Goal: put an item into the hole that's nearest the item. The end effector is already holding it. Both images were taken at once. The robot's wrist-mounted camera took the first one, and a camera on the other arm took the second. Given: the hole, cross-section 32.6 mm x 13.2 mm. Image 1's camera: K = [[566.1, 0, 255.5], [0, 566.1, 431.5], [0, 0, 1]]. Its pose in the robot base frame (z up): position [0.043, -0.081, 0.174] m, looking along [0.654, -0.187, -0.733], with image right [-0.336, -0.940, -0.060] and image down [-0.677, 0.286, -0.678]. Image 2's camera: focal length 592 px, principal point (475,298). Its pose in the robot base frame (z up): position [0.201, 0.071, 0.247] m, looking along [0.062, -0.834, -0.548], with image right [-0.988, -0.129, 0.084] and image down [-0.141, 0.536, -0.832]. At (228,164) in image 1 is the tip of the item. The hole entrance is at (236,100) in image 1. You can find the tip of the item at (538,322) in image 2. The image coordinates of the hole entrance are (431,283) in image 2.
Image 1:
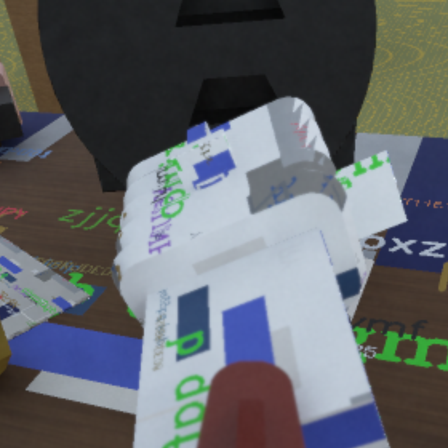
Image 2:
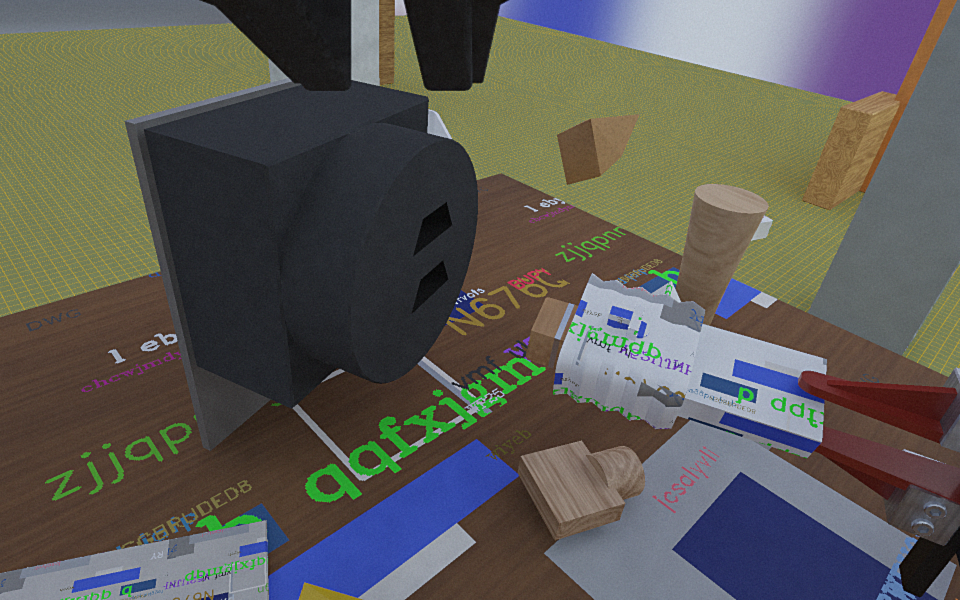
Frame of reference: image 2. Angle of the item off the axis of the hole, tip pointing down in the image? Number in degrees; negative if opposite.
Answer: 1.6
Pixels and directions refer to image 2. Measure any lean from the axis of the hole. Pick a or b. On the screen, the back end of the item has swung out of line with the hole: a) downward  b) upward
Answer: b
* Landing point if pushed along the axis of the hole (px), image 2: (429,285)
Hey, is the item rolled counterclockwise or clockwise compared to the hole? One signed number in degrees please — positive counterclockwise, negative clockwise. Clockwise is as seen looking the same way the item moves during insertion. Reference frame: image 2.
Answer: 18.0
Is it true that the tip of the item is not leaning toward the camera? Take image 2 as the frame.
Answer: No
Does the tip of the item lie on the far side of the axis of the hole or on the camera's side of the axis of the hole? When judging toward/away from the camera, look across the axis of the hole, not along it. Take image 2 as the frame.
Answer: Camera's side
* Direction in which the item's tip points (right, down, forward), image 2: [-0.92, -0.28, 0.28]
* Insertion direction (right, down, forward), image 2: [-0.90, -0.30, 0.32]
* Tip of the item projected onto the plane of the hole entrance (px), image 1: (230,101)
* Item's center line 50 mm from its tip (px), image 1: (240,266)
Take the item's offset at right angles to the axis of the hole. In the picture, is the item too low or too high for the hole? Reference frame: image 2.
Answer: It's too low in the picture.
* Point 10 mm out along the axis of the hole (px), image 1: (236,111)
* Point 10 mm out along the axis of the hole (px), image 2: (452,290)
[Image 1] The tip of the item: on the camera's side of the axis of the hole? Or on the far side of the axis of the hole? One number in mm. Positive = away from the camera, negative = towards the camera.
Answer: 0.3
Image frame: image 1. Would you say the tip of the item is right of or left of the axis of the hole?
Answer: Left
